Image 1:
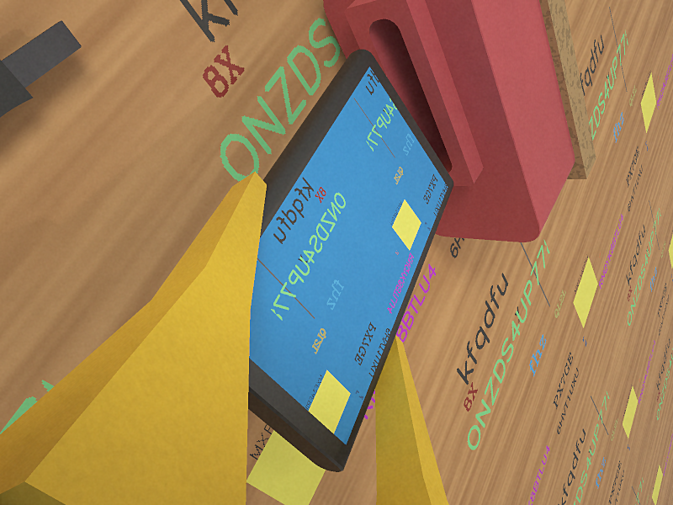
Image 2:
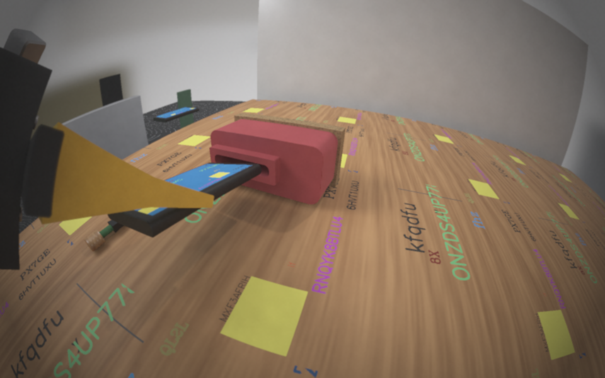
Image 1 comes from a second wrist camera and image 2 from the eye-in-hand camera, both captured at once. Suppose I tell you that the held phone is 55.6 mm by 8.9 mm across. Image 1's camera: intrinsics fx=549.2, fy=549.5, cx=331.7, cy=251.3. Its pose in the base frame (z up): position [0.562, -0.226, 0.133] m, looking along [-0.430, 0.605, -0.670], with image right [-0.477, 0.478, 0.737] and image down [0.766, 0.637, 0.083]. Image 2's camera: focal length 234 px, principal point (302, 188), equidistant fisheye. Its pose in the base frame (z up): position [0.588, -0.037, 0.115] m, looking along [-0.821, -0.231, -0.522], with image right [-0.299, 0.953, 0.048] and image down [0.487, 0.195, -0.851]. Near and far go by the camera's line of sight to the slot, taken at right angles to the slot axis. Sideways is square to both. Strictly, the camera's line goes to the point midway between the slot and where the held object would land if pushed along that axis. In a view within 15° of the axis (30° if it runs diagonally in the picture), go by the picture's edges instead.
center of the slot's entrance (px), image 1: (413, 103)
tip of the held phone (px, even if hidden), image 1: (404, 125)
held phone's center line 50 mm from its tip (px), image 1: (345, 240)
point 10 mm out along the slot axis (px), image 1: (399, 122)
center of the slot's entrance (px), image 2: (239, 165)
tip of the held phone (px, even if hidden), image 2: (232, 168)
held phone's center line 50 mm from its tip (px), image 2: (187, 188)
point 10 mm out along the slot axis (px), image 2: (232, 170)
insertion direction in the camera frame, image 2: [0.39, -0.47, 0.80]
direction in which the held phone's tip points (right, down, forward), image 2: [0.35, -0.33, 0.88]
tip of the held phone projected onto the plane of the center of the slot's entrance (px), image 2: (240, 162)
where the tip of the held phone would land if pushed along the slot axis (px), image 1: (420, 105)
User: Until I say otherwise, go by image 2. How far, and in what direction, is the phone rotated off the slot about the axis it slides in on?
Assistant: 9 degrees counterclockwise
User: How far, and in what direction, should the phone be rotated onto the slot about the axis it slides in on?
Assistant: 9 degrees clockwise
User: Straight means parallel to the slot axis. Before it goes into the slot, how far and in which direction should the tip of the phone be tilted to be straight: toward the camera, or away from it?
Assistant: 7° toward the camera
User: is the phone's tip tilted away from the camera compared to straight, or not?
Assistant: yes
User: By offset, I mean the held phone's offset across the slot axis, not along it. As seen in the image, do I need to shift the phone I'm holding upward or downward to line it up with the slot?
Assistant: downward
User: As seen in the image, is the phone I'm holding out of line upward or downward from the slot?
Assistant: upward
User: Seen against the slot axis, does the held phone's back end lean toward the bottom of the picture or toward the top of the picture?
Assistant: up
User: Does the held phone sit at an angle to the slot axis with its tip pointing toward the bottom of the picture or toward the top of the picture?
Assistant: down
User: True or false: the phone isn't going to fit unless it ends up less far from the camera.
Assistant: False
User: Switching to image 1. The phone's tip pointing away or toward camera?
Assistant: away
